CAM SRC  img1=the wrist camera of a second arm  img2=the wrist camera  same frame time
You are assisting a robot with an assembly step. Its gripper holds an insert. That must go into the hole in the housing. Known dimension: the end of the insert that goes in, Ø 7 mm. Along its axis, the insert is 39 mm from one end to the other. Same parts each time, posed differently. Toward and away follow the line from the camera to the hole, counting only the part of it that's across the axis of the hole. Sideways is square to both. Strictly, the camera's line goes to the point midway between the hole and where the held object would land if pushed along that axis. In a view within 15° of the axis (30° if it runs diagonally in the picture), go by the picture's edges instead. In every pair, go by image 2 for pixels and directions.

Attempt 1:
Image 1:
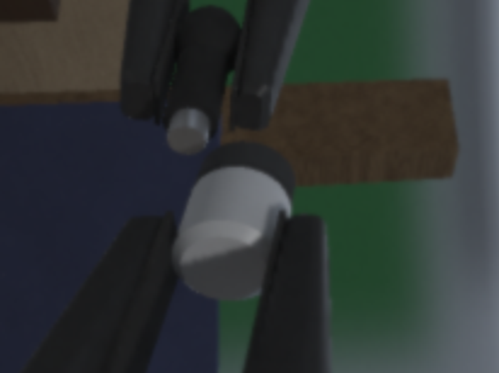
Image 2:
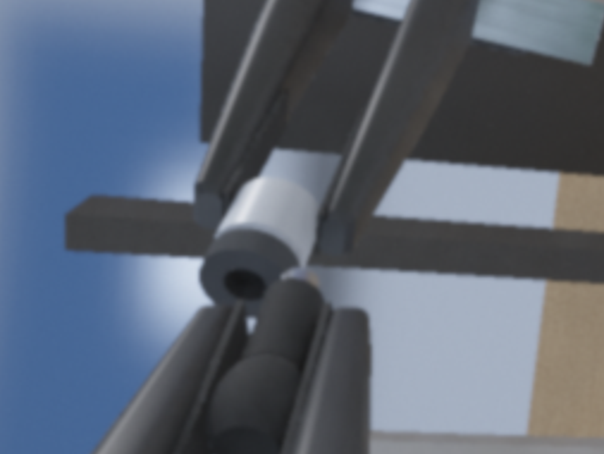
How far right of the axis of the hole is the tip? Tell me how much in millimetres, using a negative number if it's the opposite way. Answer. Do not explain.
+9.0
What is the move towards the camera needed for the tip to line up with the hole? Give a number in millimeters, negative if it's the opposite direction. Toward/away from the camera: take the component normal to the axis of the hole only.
-9.0

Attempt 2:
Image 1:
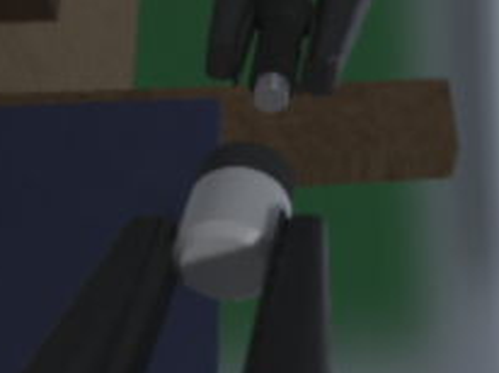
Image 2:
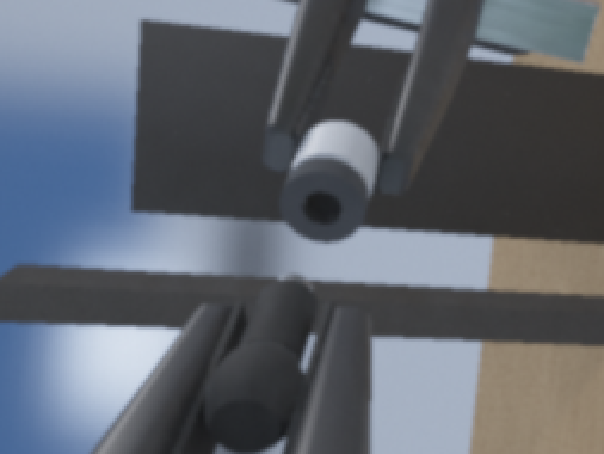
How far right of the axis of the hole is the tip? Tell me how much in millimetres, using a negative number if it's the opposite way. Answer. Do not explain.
-0.2
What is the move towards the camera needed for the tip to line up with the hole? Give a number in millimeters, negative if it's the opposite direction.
0.0

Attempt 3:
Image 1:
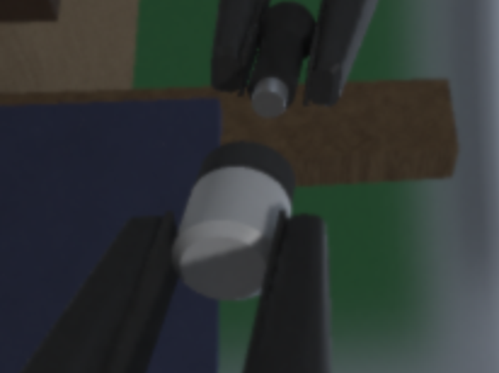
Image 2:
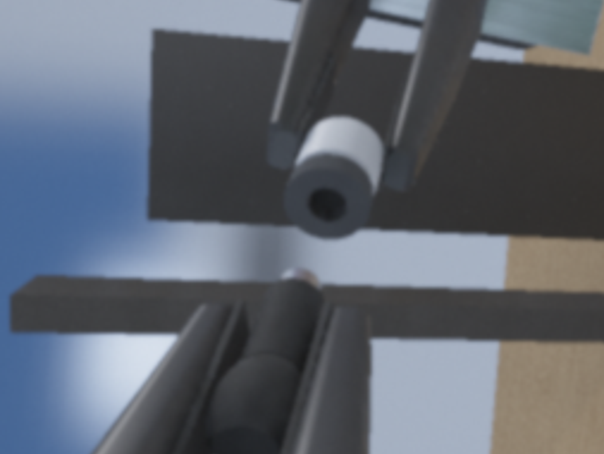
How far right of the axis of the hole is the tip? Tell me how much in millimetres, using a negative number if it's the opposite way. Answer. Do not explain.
0.0
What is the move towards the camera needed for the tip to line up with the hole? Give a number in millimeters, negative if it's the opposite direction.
0.0

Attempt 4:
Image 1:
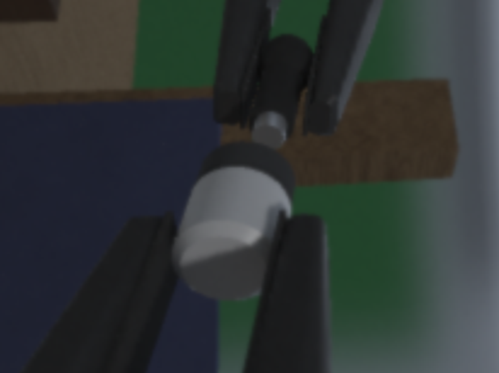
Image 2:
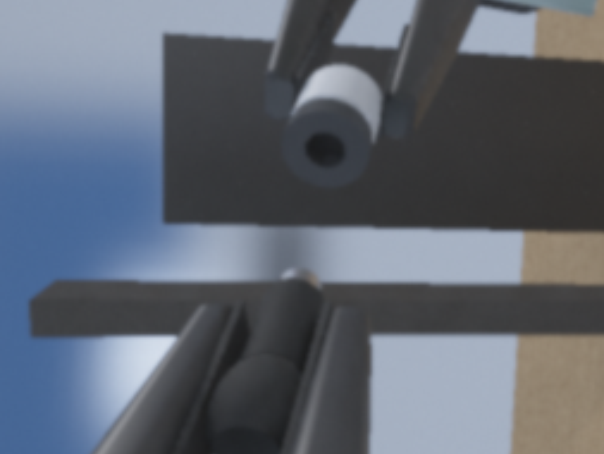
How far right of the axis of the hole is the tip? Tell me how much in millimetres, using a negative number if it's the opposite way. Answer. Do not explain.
+3.9
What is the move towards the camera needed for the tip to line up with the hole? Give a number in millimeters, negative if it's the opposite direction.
+10.1
